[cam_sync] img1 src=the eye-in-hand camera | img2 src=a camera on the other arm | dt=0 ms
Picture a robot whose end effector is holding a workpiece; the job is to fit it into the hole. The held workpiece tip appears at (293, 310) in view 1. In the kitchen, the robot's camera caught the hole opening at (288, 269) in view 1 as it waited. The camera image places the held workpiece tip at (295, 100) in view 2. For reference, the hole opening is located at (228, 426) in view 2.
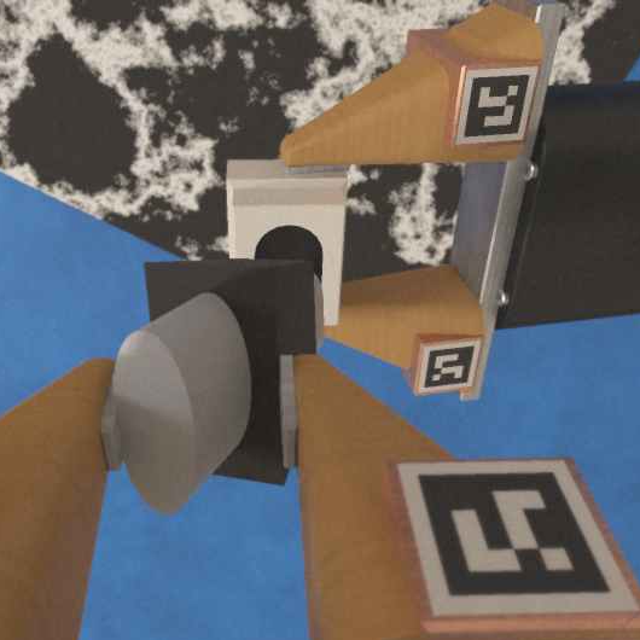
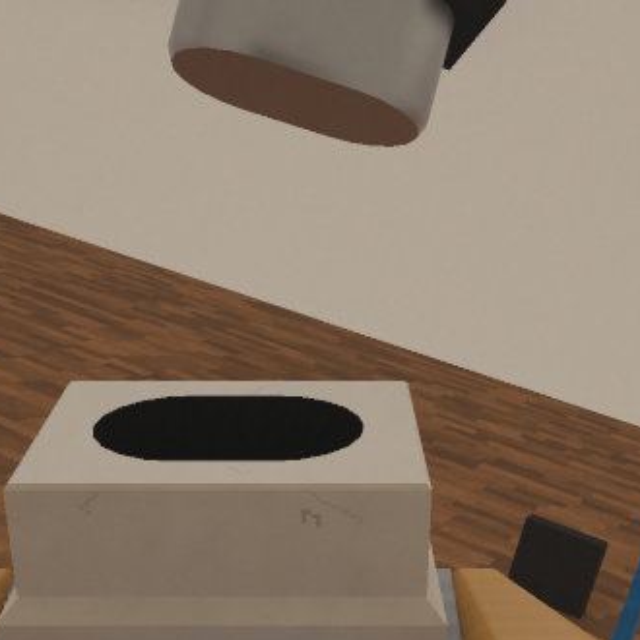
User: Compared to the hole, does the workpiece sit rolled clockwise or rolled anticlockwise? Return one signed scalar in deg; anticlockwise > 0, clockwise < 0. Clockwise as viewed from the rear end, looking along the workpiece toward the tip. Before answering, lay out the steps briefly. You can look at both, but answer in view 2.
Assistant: Across its tip, its midline runs from (172, 60) to (414, 138)
Matched to the hole, that would run from (173, 65) to (416, 134)
So it's rolled about 6° anticlockwise
Answer: 6
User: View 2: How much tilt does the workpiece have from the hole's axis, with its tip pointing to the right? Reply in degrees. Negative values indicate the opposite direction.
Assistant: -16
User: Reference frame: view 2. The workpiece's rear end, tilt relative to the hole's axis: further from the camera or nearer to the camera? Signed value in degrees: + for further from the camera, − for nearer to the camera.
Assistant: 23
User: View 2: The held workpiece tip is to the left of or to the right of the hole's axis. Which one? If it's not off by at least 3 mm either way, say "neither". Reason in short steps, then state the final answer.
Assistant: Tip at (295, 100), hole at (228, 426)
Gap along the axis ≈ 25.0 mm
Pushed straight in, it lands at (298, 424)
Its miss has a component of 69.3 px to the right
Scale that way ≈ 12.26 px/mm
Offset = 69.3 / 12.26 = 5.7 mm
Answer: right
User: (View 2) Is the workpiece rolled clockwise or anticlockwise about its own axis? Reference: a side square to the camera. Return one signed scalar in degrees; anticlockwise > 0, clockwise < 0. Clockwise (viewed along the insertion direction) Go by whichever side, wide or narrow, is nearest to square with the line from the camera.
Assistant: 3
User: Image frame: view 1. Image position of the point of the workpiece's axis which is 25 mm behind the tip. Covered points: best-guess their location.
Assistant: (240, 354)
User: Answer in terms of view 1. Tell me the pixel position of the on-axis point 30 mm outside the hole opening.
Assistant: (296, 350)
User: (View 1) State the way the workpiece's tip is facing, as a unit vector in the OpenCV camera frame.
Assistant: [0.37, -0.30, 0.88]
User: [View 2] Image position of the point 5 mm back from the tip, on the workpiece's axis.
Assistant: (313, 32)
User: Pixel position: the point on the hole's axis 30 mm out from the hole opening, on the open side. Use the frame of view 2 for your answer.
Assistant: (214, 25)
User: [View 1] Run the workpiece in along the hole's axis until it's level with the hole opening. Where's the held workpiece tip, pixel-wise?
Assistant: (287, 247)
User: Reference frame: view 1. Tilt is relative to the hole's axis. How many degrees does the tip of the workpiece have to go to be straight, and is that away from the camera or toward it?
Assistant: 18°, toward the camera
